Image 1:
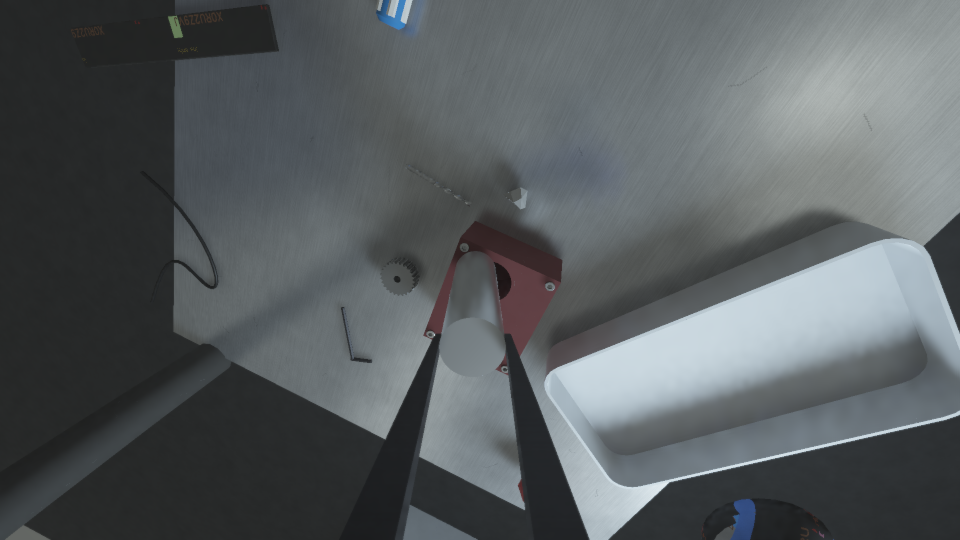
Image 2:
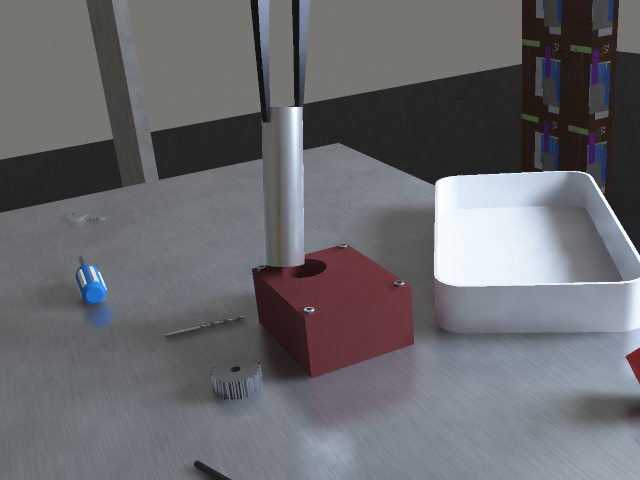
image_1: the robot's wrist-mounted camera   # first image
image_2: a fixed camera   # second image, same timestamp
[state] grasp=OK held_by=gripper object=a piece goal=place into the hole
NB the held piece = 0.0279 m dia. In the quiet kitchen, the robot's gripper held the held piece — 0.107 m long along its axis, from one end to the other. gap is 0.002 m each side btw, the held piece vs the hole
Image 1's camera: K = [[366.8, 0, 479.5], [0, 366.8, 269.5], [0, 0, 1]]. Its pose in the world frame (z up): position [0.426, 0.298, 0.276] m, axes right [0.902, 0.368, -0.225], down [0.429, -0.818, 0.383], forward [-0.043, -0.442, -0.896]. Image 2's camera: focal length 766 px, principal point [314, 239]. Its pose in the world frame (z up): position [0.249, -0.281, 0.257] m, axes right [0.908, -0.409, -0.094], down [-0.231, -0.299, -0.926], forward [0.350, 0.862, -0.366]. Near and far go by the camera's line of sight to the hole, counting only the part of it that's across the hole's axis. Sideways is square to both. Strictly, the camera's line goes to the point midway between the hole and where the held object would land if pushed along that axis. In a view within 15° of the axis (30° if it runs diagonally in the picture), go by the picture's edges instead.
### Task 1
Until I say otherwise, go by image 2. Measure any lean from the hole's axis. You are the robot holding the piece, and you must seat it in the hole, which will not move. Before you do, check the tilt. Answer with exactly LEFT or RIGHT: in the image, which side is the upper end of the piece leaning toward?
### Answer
RIGHT

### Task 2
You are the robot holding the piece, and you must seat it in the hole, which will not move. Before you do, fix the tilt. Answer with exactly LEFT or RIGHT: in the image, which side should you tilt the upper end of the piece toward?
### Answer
LEFT

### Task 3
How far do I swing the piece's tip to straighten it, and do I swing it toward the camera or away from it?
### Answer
13°, away from the camera

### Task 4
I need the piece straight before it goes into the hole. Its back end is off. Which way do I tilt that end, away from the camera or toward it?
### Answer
Toward the camera.

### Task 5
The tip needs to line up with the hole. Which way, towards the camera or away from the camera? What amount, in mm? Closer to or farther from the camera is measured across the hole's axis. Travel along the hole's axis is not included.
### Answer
towards, 1.3 mm

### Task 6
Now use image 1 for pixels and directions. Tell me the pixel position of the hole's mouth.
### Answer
[489, 281]

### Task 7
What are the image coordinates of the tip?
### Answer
[475, 270]

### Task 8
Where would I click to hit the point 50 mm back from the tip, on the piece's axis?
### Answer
[474, 297]

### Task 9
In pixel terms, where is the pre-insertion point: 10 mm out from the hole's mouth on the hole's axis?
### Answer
[486, 287]

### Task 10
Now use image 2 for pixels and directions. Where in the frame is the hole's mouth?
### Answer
[304, 268]

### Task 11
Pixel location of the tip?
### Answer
[284, 263]

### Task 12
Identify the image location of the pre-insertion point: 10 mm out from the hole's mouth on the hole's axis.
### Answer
[302, 255]

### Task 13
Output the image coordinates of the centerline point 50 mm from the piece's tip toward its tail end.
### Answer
[283, 191]

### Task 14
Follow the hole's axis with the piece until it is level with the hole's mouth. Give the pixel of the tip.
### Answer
[285, 269]

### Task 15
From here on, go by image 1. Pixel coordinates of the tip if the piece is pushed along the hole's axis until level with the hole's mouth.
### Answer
[477, 267]
